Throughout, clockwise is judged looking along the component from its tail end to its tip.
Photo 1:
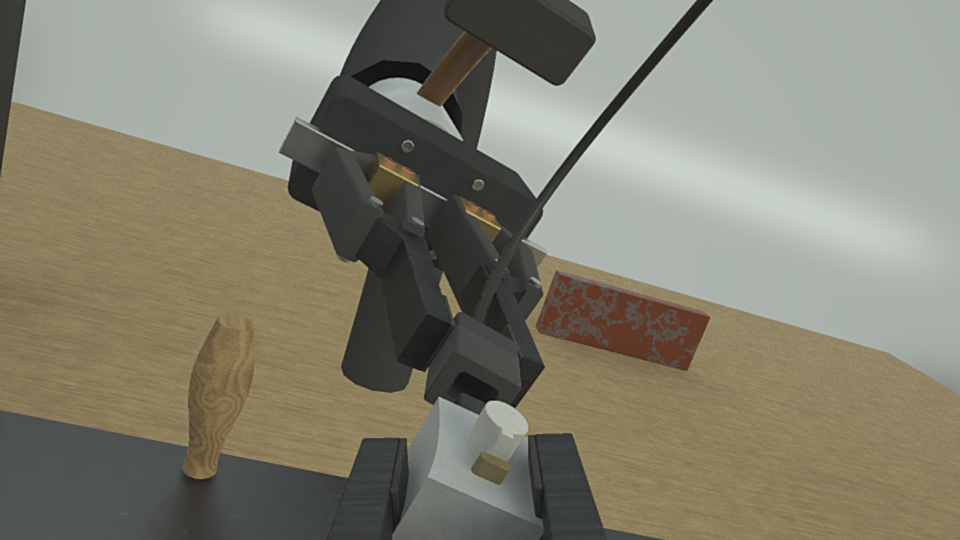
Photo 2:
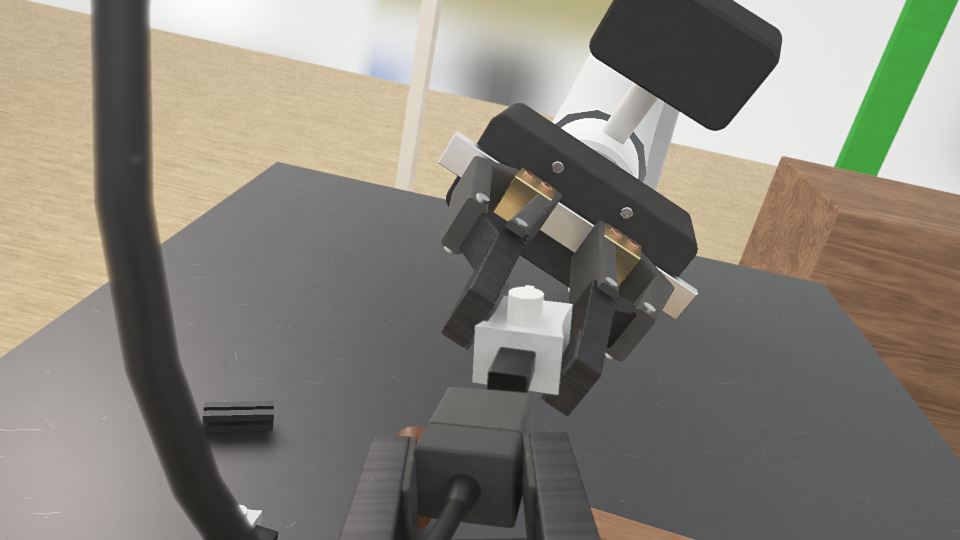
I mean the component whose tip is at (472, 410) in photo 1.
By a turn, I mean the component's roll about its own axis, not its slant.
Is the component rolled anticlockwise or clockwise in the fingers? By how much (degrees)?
29° clockwise

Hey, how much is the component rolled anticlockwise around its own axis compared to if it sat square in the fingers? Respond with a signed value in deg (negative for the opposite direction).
-29
